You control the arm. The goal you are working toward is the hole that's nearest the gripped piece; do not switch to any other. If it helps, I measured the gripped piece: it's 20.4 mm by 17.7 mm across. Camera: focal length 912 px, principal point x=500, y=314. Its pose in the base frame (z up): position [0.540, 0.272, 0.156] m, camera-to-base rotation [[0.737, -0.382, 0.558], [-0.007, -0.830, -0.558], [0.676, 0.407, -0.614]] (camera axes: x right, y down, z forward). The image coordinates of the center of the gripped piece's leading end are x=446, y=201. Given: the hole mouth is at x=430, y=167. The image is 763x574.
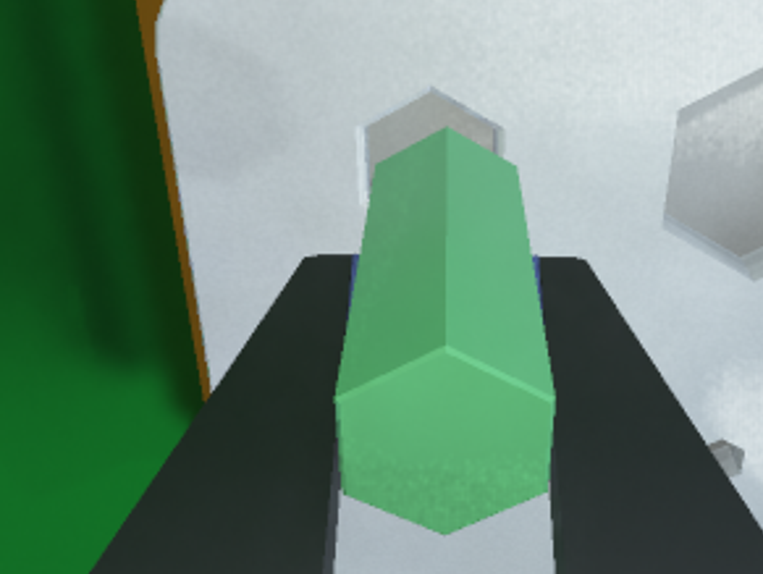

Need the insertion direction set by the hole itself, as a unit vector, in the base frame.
[0.64, -0.04, -0.77]
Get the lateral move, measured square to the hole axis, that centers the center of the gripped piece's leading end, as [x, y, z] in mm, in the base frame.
[-1.7, 0.2, -1.4]
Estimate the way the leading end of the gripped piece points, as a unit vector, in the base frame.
[0.64, -0.04, -0.77]
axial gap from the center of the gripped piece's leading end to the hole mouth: 10.8 mm
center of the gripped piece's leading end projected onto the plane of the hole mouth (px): x=446, y=168
